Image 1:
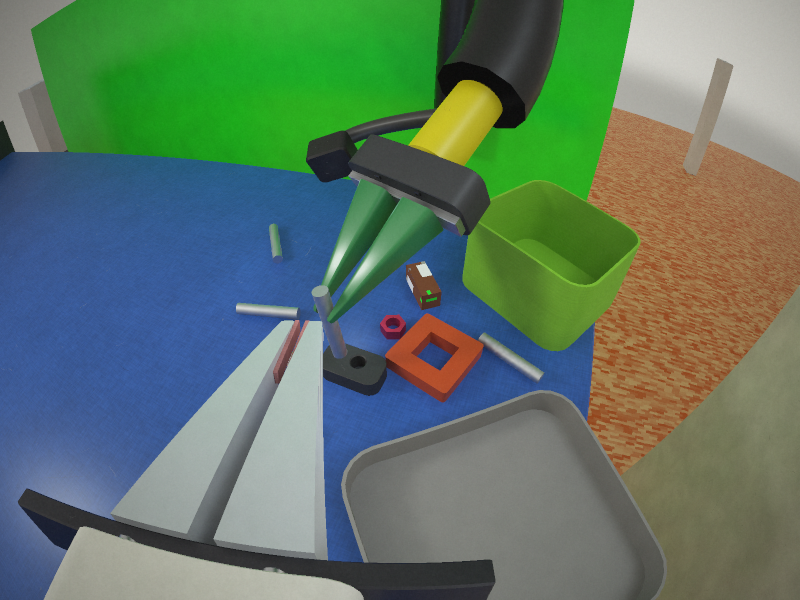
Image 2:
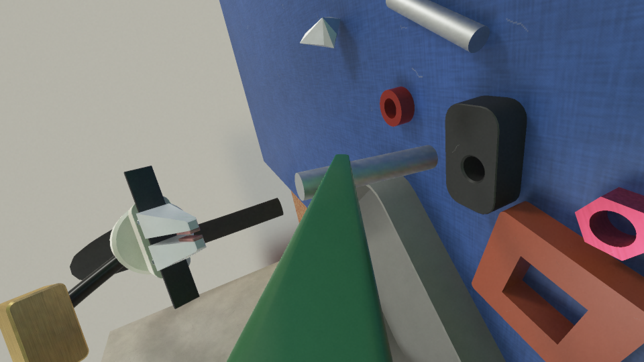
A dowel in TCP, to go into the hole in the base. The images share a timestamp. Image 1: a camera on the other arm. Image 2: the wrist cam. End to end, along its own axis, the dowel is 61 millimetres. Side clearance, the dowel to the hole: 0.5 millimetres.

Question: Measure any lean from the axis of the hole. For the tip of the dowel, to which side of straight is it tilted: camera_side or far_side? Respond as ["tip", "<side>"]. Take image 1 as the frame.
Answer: ["tip", "camera_side"]
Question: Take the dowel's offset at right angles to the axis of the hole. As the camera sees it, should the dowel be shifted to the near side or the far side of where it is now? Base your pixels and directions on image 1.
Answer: the far side
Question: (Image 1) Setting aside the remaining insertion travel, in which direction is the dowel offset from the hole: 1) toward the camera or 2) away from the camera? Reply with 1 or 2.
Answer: 1
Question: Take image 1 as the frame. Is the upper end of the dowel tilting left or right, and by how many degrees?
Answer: Left, 5 degrees
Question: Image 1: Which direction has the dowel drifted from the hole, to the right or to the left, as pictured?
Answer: It has drifted to the left.
